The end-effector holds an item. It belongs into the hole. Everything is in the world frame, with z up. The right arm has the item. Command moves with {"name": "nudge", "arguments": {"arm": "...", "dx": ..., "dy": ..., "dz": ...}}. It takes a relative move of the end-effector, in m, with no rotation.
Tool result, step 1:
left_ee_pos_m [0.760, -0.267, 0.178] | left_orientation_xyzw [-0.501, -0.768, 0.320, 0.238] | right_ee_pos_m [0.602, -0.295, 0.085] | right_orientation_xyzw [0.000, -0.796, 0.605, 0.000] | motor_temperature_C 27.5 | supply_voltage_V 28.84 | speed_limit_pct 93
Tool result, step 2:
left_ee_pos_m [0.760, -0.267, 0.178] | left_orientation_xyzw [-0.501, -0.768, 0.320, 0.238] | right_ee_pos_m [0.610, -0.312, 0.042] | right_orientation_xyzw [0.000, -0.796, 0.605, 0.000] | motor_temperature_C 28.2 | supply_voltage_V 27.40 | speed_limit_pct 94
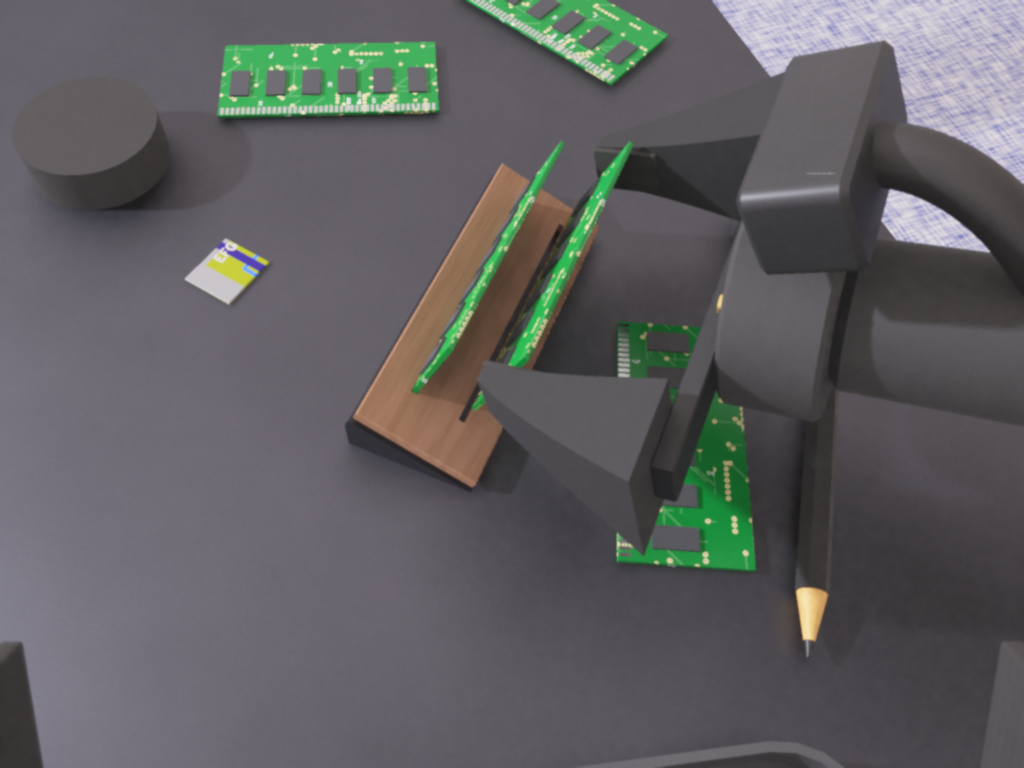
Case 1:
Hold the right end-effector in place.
{"name": "nudge", "arguments": {"arm": "right", "dx": 0.000, "dy": 0.000, "dz": 0.000}}
